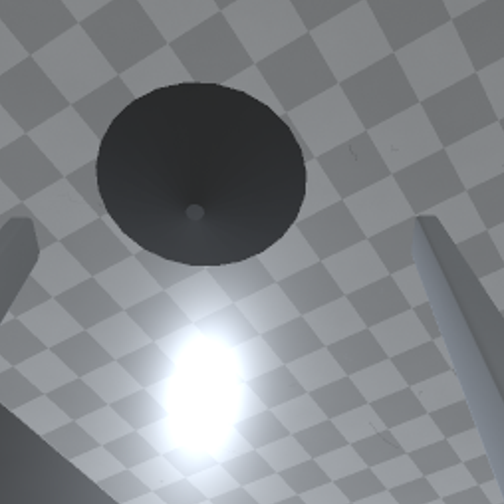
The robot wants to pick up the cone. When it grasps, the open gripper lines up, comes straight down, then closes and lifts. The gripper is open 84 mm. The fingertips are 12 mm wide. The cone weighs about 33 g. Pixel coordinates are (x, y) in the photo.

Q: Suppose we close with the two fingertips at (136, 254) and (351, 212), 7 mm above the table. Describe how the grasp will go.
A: It slips out as the fingers close.
